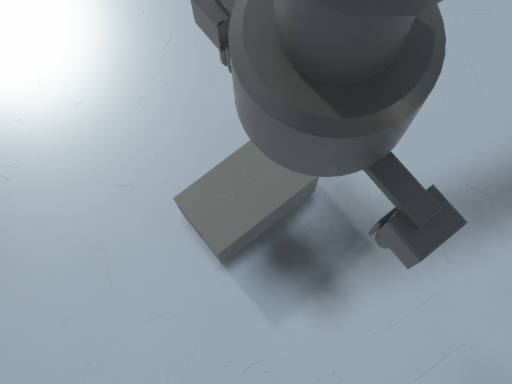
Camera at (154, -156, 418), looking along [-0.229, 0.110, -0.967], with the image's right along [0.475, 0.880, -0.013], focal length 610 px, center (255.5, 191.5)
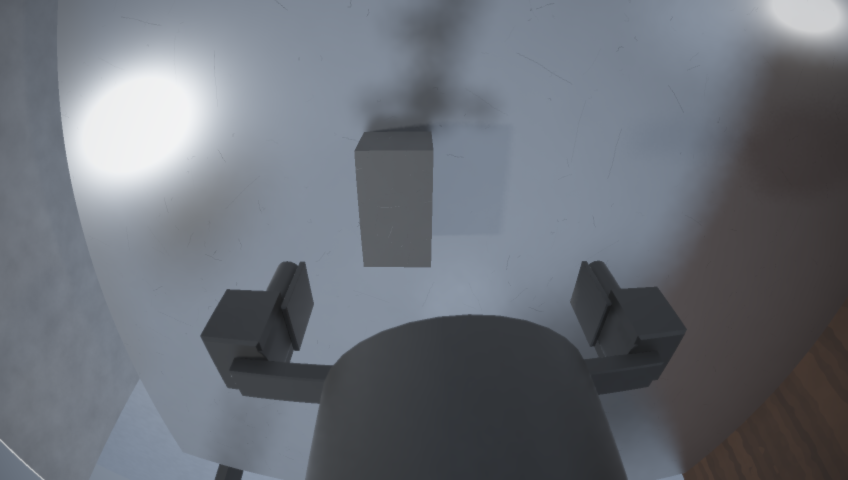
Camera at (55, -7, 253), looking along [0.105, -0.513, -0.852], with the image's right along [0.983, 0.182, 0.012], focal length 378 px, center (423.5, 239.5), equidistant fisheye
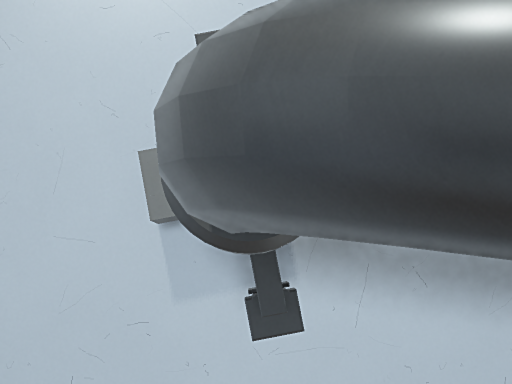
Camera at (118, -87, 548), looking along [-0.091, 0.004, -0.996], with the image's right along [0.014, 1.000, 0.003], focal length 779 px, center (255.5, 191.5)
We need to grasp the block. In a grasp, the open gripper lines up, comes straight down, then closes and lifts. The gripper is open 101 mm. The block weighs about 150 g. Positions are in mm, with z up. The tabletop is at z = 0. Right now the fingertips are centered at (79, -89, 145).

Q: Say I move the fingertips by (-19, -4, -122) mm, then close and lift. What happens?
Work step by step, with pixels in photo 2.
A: Open fingertips: (327, 167) and (481, 167)
Their height above the table: 22 mm
Way in: clear.
The fingers overlap it by 20 mm from their tips.
Width at the pads: 47 mm
Once gripped, the pads press on it head-on.
Weight: about 150 g
Center of mass: (397, 199), 24 mm horizontally from the middle of where it's gripped
The pads can hold that.
Answer: It's held firmly, and lifts cleanly.

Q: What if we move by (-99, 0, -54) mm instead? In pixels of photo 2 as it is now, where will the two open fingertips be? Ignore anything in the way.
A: (166, 190) and (340, 183)

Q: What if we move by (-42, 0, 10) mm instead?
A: (198, 280) and (474, 285)

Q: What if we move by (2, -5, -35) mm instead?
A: (331, 245) and (550, 245)

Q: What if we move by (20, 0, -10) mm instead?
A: (365, 276) and (606, 273)

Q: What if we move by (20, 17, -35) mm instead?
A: (377, 209) and (600, 212)

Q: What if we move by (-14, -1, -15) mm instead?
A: (286, 256) and (533, 256)

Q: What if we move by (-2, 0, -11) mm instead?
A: (311, 266) and (562, 265)
